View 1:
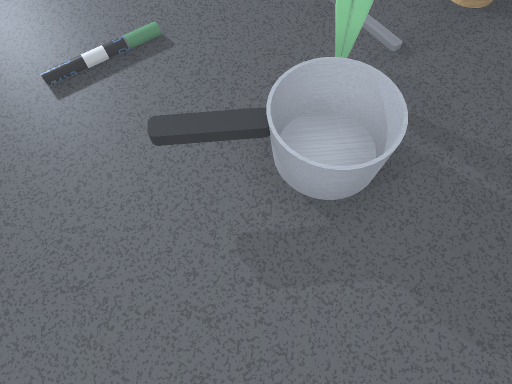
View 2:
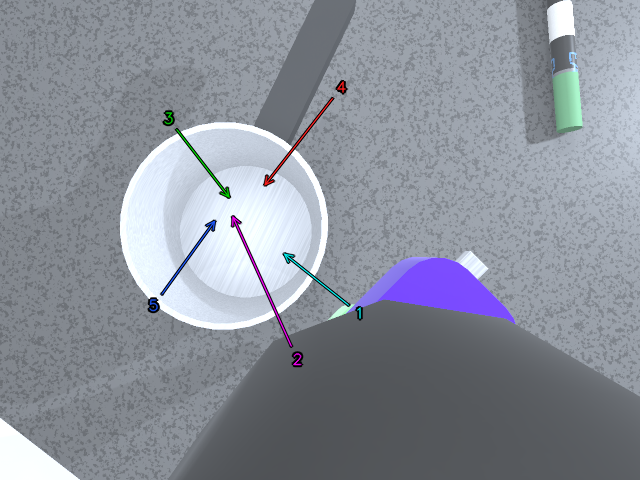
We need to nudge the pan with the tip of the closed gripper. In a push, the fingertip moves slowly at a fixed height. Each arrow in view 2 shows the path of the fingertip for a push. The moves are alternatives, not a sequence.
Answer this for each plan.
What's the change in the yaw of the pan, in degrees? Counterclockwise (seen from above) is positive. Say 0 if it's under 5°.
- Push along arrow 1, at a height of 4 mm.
0
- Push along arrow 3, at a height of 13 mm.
0
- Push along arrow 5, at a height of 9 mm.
-10
